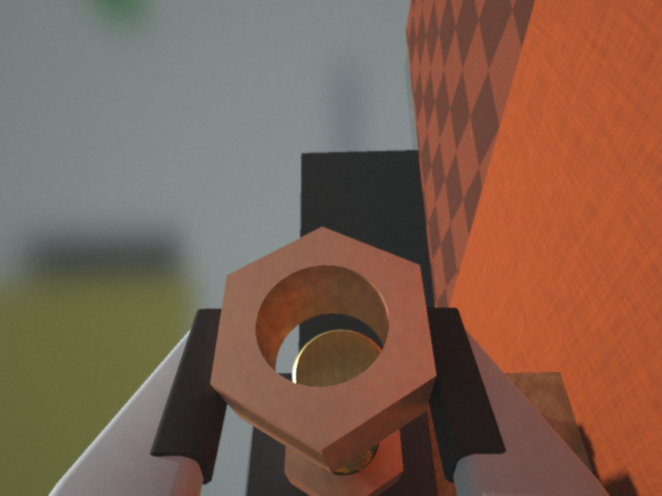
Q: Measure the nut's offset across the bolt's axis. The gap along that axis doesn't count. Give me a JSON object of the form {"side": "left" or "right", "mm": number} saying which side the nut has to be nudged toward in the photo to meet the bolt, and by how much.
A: {"side": "right", "mm": 1.8}
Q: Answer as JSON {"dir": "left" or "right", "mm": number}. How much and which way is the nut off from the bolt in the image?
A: {"dir": "left", "mm": 1.8}
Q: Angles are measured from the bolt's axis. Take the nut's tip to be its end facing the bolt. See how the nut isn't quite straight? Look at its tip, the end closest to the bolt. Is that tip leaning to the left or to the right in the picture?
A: Right
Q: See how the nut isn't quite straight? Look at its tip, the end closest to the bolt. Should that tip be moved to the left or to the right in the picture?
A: Left
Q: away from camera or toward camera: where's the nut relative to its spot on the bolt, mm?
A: toward camera, 0.7 mm
